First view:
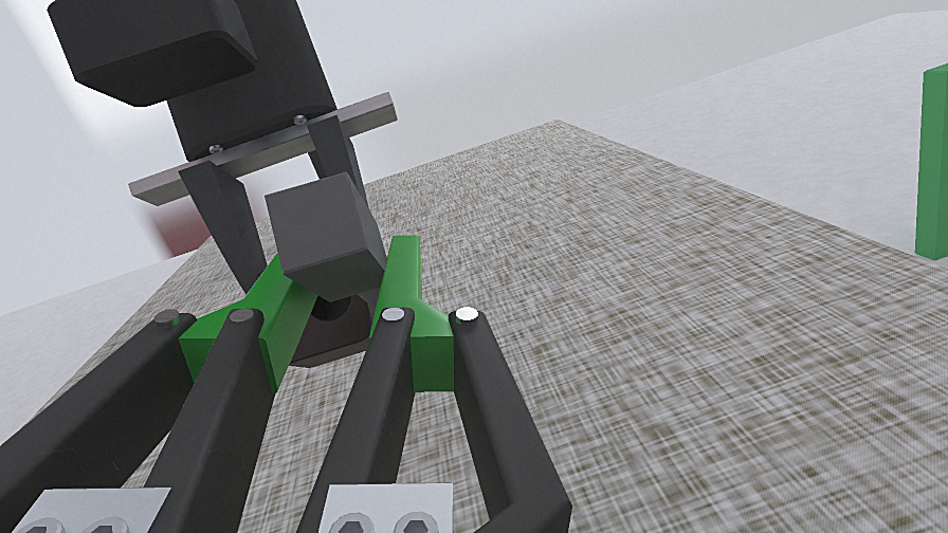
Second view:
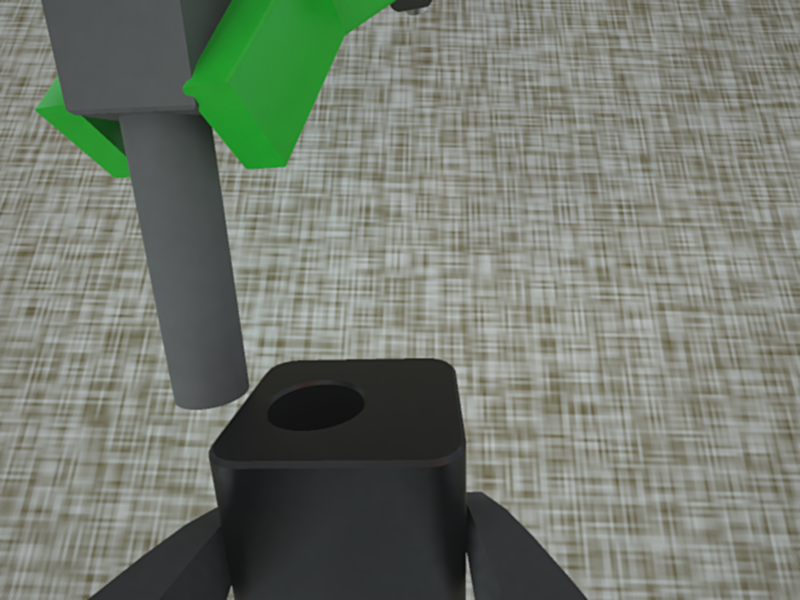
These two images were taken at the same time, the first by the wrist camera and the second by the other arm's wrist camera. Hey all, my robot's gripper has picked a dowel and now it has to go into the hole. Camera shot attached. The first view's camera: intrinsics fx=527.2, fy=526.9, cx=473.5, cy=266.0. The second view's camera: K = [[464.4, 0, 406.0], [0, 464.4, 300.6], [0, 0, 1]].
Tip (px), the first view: [382, 292]
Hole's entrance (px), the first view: [326, 297]
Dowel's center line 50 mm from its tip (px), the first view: [351, 259]
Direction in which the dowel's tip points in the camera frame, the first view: [0.00, 0.22, 0.97]
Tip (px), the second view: [213, 392]
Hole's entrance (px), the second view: [316, 402]
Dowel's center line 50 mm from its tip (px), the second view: [162, 92]
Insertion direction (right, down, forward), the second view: [0.03, 0.96, 0.28]
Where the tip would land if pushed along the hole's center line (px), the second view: [213, 392]
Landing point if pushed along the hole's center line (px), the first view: [382, 292]
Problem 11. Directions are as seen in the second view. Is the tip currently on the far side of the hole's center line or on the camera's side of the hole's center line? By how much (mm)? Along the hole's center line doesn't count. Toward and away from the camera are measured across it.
Far side, 11.2 mm
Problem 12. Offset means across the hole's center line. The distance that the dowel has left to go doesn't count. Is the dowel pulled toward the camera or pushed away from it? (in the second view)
pushed
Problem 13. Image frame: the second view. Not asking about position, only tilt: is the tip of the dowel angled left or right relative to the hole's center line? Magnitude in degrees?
0 degrees
